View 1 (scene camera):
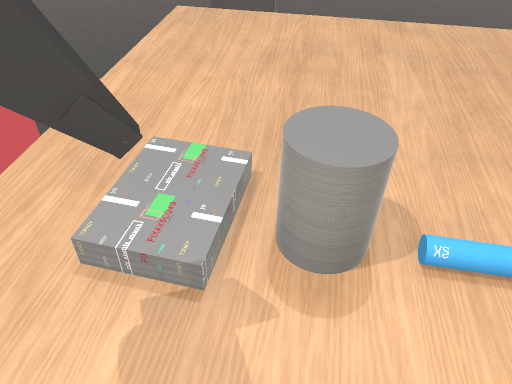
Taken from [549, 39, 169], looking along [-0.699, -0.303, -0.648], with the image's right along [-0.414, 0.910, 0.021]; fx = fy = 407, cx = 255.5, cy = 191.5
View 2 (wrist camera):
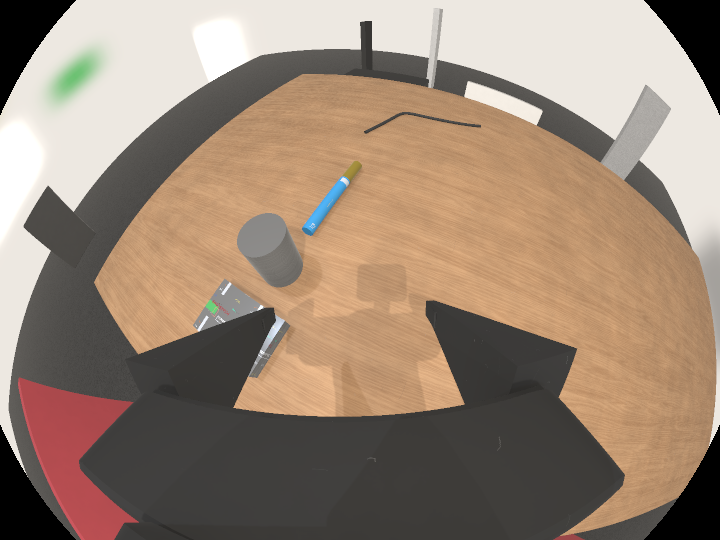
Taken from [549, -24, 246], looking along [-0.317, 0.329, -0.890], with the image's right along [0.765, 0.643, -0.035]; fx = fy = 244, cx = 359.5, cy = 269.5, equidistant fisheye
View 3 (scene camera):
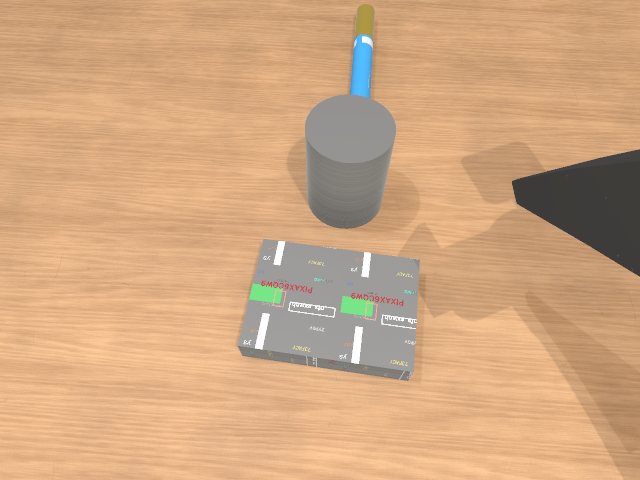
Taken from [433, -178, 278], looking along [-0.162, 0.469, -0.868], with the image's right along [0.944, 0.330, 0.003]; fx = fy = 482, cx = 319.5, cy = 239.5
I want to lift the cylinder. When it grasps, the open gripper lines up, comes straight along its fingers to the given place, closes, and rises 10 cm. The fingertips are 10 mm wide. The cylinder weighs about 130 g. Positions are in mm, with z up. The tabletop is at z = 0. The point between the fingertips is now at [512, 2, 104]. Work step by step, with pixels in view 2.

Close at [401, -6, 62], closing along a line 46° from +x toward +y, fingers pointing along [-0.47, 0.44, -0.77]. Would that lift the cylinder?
Open fingertips: [217, 263] and [307, 250]
Their height above the table: 62 mm
Way in: clear.
The fingers overlap it by 8 mm from their tips.
They only catch its edge, so the first finger pushes it aside.
Answer: No
